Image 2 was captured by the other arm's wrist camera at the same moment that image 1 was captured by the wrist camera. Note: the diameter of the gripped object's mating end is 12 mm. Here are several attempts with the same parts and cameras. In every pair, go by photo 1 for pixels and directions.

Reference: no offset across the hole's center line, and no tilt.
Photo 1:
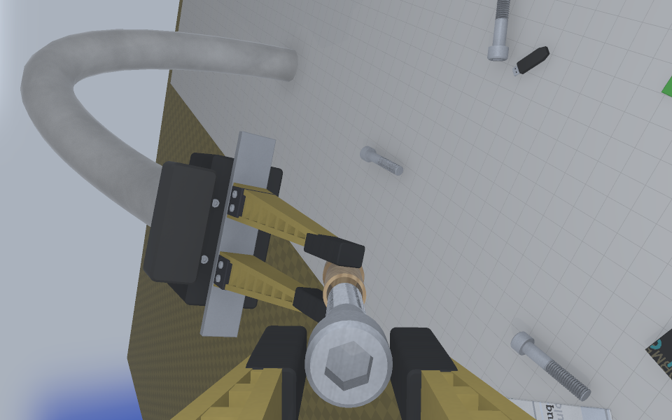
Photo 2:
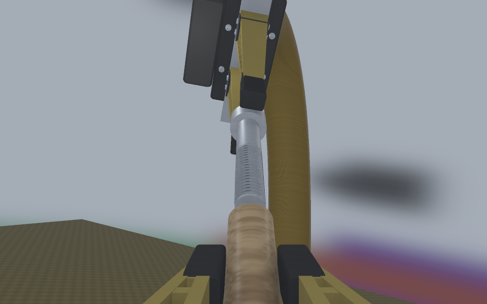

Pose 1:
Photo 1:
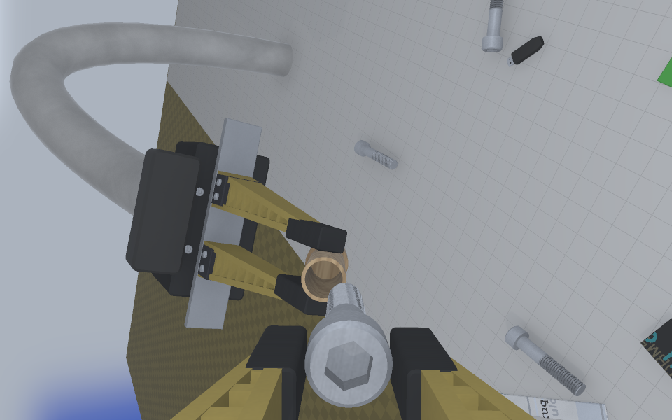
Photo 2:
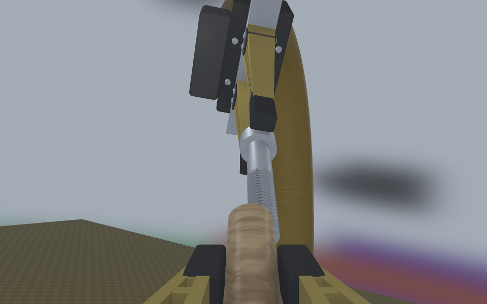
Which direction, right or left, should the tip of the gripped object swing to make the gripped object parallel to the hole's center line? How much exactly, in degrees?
0°
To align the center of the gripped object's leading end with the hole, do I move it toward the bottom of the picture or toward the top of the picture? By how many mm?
6.7 mm up

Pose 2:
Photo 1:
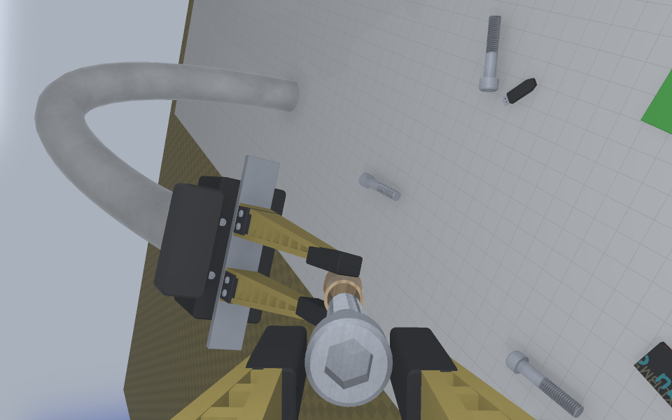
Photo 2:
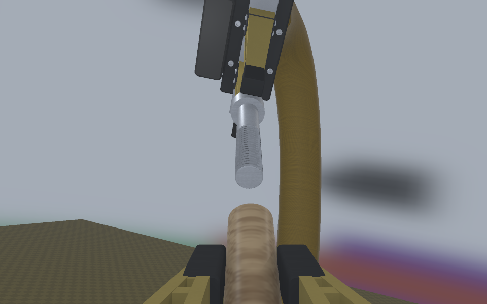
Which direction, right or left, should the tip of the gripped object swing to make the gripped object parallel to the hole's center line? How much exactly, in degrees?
0°
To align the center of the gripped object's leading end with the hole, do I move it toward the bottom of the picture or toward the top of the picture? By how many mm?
0.1 mm down

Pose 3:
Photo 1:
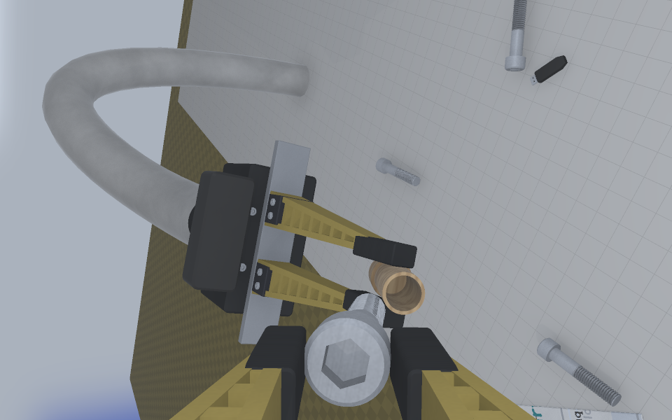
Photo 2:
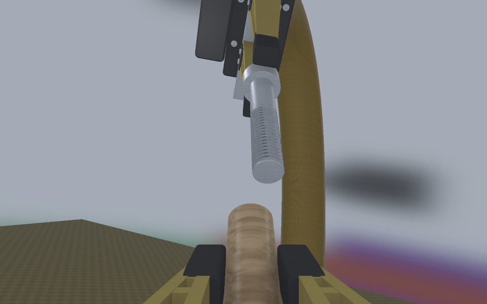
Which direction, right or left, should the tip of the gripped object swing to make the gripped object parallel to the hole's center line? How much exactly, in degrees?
7° left
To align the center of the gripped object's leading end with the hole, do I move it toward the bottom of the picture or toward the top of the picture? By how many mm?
4.1 mm up
